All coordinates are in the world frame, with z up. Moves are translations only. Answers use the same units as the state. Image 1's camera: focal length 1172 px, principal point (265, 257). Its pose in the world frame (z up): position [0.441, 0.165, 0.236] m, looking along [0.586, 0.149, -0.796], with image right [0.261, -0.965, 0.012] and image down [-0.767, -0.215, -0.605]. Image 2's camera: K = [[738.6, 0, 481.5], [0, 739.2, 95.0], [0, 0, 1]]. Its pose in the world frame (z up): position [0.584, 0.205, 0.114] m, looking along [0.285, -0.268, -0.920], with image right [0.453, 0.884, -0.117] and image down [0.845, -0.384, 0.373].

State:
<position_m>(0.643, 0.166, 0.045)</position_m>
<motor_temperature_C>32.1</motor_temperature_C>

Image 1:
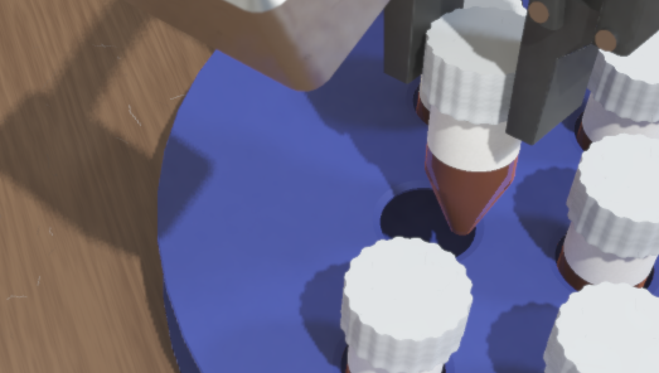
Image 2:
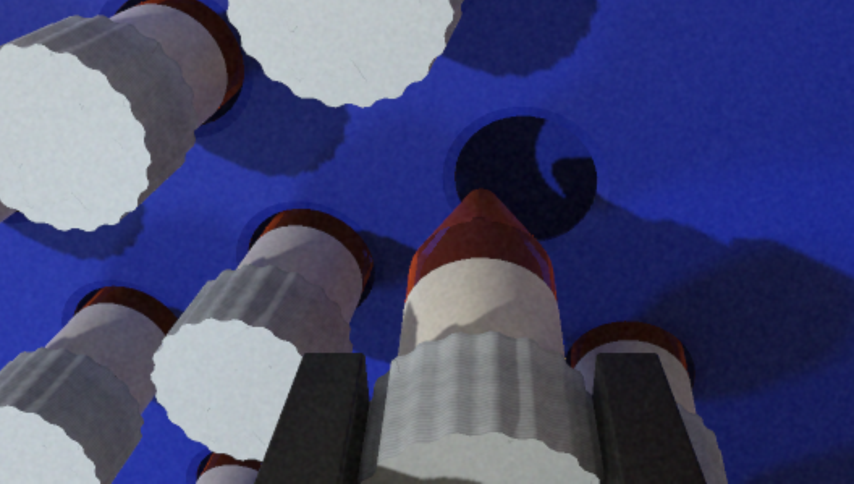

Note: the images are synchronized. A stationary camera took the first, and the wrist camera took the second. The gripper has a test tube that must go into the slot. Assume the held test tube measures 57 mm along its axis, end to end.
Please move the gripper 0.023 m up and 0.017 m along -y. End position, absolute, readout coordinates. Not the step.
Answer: (0.643, 0.149, 0.068)
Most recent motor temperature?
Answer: 32.1 C
